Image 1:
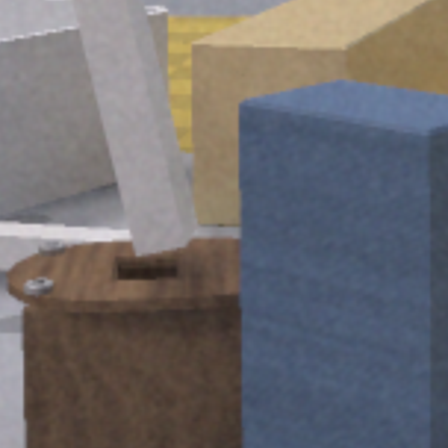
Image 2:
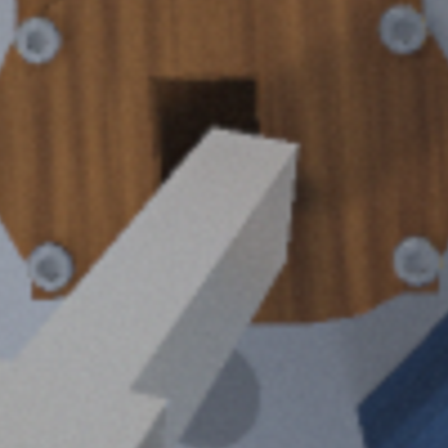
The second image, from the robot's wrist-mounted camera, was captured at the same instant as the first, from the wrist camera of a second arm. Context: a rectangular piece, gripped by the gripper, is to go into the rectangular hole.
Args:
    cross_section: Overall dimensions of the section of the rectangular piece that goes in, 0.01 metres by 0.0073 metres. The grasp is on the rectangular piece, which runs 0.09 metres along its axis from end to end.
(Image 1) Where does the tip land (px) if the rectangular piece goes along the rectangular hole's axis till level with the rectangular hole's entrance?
(168, 272)
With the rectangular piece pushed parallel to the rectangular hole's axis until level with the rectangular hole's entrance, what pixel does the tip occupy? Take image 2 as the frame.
(247, 180)
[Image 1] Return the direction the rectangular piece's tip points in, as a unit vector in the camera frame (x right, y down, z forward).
[0.22, 0.97, 0.11]
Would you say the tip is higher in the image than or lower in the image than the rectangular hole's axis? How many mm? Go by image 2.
3 mm lower
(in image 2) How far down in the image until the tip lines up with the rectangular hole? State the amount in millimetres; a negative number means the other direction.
-3
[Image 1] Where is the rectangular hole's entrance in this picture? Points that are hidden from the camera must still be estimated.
(147, 267)
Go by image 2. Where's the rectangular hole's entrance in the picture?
(209, 147)
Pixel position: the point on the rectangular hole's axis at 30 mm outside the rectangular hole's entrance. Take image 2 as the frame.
(213, 244)
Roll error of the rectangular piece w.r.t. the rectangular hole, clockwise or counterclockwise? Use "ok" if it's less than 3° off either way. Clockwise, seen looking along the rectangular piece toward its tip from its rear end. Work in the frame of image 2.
Clockwise
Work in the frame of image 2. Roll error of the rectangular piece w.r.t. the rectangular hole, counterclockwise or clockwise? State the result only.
Clockwise
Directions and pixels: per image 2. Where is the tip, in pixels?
(249, 194)
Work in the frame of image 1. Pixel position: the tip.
(167, 240)
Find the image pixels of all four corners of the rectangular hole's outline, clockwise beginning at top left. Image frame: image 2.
(155, 82), (256, 79), (264, 211), (163, 213)
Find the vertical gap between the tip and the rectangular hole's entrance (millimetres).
5
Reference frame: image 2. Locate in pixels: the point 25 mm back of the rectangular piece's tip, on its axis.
(183, 285)
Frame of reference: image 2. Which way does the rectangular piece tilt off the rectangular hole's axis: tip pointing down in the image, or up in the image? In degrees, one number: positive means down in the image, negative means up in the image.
-1
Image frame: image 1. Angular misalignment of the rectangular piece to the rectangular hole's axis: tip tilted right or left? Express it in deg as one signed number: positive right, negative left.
+13
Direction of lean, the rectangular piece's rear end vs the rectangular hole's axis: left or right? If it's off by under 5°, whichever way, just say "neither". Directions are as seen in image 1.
Left
